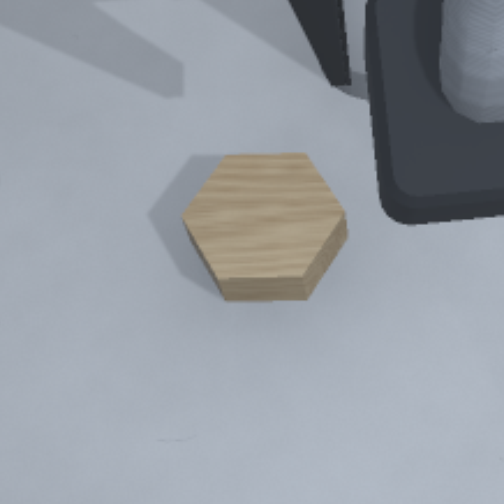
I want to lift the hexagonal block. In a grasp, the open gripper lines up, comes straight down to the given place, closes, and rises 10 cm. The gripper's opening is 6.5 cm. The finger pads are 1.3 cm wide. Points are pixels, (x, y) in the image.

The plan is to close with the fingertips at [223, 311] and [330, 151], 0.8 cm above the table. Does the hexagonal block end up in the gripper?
Yes.
